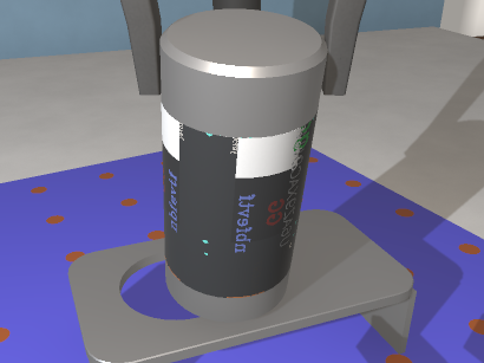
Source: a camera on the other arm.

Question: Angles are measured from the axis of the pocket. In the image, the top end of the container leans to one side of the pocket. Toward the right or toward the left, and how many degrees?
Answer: Toward the right, 3°
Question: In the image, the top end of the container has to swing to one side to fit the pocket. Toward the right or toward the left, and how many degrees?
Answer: Toward the left, 3°
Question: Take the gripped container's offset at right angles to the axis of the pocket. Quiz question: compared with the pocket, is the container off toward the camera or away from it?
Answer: Toward it
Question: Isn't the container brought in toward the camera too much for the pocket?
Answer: Yes
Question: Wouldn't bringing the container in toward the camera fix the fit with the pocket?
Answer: No
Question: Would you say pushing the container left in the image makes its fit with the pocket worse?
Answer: No
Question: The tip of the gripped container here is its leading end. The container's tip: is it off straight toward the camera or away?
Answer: Away, by 11°.
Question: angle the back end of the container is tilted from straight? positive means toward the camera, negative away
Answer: +11°
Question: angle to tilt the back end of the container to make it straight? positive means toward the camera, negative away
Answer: -11°
